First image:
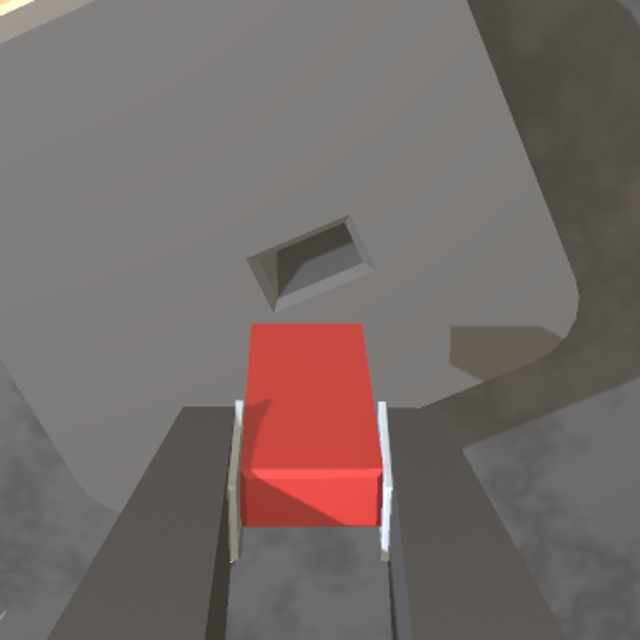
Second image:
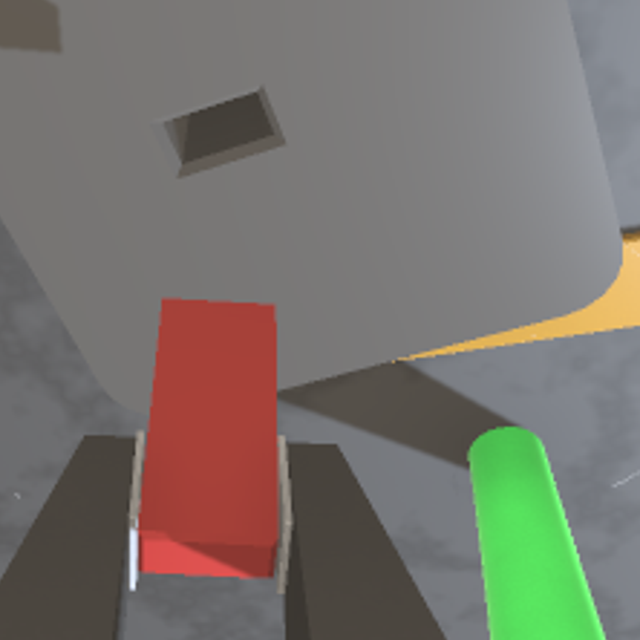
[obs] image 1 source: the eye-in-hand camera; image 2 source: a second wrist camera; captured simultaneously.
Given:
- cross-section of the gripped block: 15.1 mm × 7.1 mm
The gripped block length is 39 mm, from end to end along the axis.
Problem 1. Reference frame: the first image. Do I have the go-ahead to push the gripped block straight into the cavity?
Not yet. Tilt the gripped block's rear end 3° further from the camera, pivoting on its tip. Twist it 25° anticlockwise, as seen from its rear end. Move the gripped block 1.8 mm to the right and 5.9 mm further from the camera. Then slide it straight in.
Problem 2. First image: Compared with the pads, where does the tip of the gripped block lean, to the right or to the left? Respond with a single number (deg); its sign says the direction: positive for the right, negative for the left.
-1
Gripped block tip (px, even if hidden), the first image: x=306, y=345
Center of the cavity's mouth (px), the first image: x=311, y=264
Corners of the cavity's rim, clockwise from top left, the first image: x=257, y=262, x=345, y=225, x=364, y=266, x=278, y=302
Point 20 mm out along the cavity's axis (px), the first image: x=316, y=316
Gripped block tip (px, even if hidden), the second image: x=217, y=317
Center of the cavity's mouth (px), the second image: x=218, y=133
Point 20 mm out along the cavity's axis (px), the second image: x=211, y=200
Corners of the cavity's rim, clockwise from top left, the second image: x=161, y=127, x=256, y=95, x=274, y=139, x=181, y=169
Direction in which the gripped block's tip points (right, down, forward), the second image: [0.02, -0.62, 0.78]
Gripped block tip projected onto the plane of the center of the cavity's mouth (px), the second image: x=230, y=164
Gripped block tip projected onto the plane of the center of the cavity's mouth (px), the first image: x=298, y=233
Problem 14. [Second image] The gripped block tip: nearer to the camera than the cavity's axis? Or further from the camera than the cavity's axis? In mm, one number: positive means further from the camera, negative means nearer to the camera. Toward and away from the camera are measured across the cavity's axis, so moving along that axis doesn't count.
5.7
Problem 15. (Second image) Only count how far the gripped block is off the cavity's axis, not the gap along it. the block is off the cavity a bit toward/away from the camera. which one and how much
away, 5.7 mm
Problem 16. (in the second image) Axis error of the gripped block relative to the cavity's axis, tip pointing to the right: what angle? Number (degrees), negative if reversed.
-1
